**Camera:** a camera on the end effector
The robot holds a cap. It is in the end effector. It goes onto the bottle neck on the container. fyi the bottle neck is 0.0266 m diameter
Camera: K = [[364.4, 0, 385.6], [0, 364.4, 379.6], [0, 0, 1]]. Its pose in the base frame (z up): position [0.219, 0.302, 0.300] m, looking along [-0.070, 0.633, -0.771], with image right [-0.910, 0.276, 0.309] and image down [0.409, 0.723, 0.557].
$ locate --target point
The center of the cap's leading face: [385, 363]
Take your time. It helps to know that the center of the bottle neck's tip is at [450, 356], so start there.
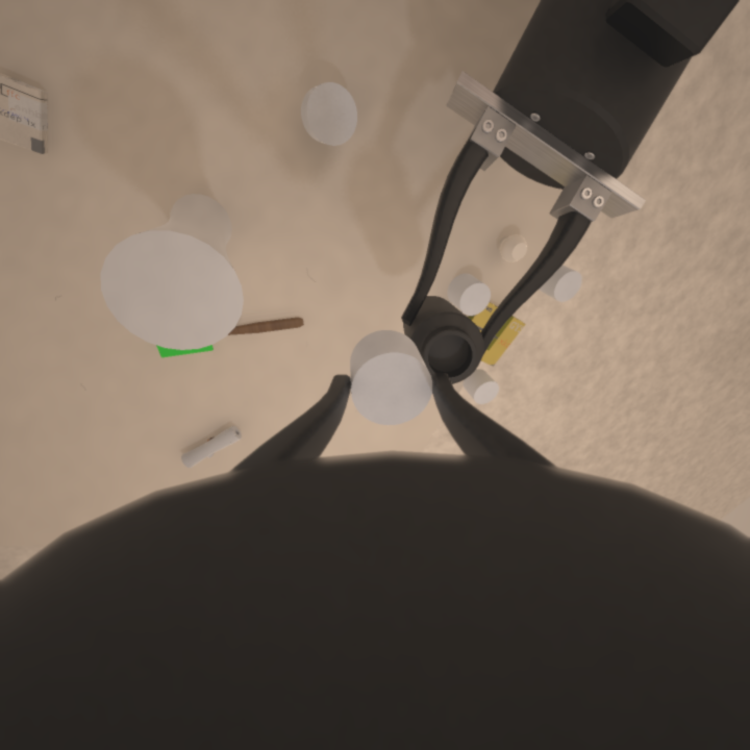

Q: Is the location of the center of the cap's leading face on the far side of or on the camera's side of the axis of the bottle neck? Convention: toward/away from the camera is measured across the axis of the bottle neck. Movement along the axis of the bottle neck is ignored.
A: Camera's side

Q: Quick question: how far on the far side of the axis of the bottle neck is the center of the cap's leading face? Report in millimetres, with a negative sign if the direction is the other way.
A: -10.6

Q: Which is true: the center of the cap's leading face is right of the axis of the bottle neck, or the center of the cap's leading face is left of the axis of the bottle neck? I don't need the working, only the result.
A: Left

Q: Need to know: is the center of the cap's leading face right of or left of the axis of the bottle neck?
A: Left

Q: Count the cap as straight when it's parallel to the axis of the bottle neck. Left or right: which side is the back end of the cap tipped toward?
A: Right

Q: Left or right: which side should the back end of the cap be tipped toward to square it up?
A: Left

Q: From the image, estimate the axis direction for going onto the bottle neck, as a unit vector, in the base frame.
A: [-0.21, 0.36, -0.91]

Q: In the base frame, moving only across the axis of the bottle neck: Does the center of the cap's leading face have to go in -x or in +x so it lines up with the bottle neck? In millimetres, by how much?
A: -x, 28.4 mm

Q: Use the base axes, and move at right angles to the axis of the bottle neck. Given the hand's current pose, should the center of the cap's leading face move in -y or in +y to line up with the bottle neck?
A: +y

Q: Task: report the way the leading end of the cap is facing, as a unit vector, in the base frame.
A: [-0.14, 0.21, -0.97]

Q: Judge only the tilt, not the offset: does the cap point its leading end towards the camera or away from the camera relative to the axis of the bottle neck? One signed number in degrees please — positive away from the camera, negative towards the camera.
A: -9

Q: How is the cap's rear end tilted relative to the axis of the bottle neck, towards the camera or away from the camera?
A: Away
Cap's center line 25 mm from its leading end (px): [391, 389]
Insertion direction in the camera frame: [0.01, -0.33, 0.94]
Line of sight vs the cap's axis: 24°
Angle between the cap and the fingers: 9°
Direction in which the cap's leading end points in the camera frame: [-0.11, -0.44, 0.89]
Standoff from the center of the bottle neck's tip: 16.3 mm
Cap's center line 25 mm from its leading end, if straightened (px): [384, 381]
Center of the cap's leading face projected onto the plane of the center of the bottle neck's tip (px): [385, 353]
